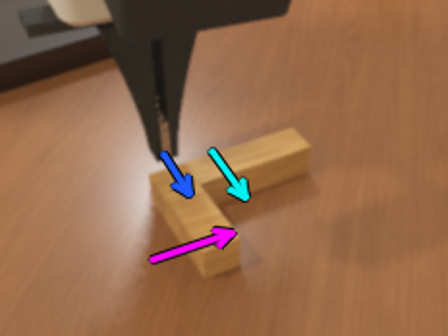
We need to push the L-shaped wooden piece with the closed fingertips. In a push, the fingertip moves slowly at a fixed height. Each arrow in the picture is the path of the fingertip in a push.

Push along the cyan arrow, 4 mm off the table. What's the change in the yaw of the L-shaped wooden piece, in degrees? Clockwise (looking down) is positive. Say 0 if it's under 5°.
16
